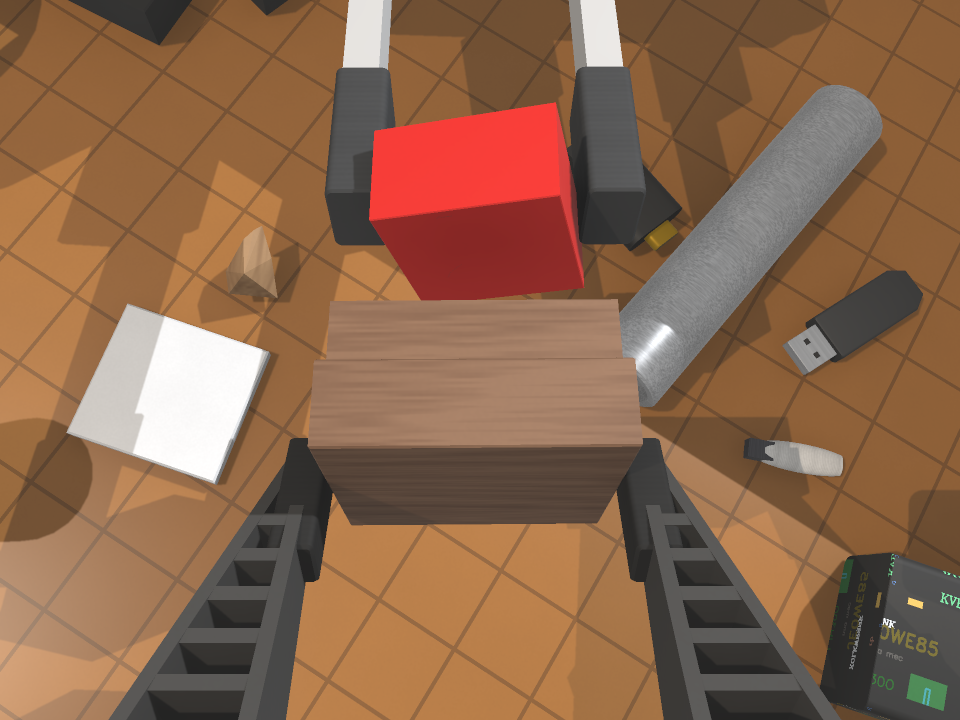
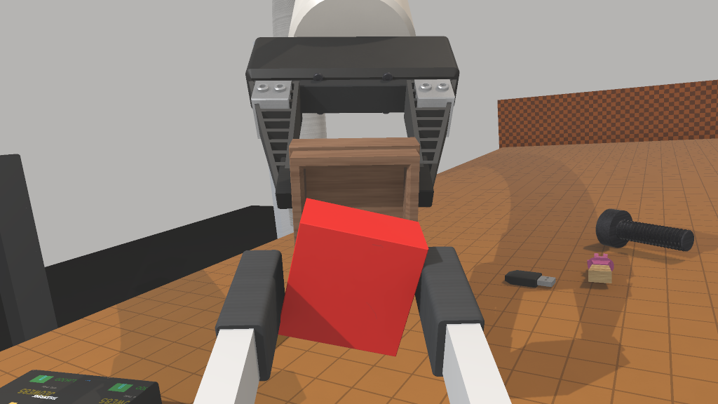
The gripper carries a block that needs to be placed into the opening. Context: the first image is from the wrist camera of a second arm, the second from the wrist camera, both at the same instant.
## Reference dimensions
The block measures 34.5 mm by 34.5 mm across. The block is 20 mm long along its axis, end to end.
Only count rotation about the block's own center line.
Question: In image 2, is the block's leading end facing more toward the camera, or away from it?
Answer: away

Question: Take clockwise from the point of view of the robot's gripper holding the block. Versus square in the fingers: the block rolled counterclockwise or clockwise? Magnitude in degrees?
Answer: clockwise, 14°

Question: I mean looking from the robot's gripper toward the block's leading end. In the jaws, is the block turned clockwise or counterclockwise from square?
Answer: clockwise

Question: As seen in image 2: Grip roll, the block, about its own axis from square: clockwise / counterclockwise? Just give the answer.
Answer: clockwise
